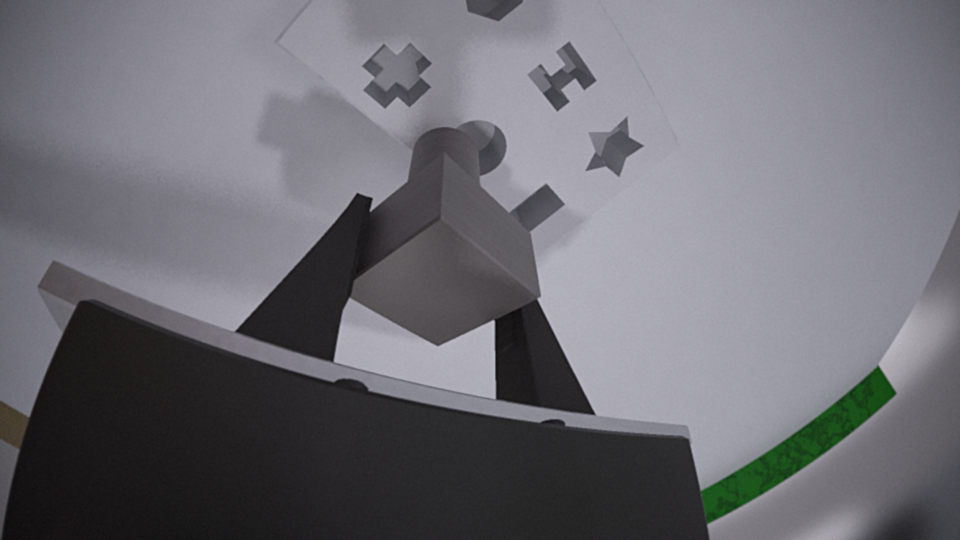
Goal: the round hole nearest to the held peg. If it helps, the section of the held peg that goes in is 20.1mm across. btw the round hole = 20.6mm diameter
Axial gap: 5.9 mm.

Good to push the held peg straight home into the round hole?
Not yet. Swing the held peg's back end 11° right and 3° to the near side, pivoting on its tip. Move the held peg 9.6 mm right and 4.9 mm to the far side. Then guide it straight in.
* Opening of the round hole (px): (475, 149)
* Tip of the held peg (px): (445, 155)
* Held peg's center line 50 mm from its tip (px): (438, 284)
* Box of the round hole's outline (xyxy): [444, 120, 506, 176]
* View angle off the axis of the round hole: 28°
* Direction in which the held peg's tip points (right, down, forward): [-0.03, -0.75, 0.66]
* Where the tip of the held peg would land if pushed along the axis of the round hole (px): (442, 147)
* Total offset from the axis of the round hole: 10.8 mm
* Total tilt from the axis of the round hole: 11°
